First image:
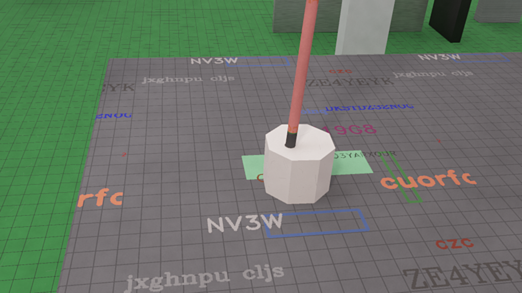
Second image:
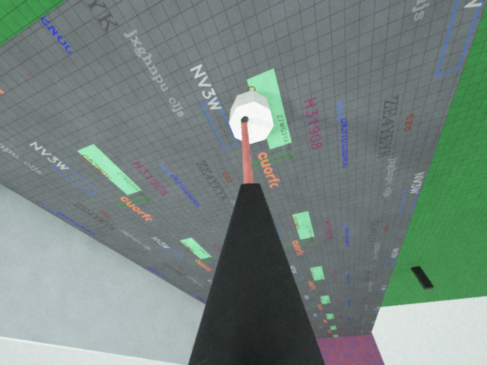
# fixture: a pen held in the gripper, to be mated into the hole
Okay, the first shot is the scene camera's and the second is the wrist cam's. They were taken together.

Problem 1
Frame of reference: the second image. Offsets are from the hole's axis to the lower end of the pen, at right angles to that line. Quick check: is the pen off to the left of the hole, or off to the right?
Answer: It's off to the left.
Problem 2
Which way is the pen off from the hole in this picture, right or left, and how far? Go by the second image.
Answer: Left, 2 mm
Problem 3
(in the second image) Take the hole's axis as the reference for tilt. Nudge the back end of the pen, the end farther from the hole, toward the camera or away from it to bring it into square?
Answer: Toward the camera
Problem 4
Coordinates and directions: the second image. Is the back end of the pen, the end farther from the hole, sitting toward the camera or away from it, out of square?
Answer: Away from it
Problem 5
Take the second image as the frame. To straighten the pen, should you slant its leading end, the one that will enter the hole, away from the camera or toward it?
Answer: away
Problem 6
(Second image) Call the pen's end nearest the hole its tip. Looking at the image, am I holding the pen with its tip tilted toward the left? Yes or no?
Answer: Yes
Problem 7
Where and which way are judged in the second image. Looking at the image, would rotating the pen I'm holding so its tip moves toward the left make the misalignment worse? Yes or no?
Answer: Yes
